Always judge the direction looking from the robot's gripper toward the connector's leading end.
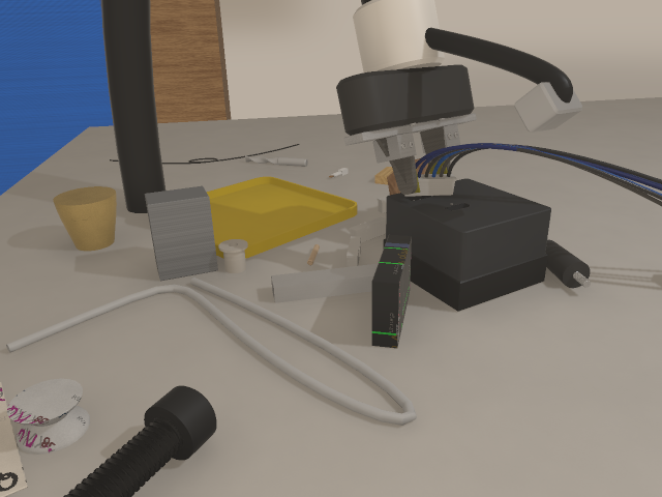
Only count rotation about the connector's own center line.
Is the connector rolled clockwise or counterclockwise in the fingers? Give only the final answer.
Clockwise
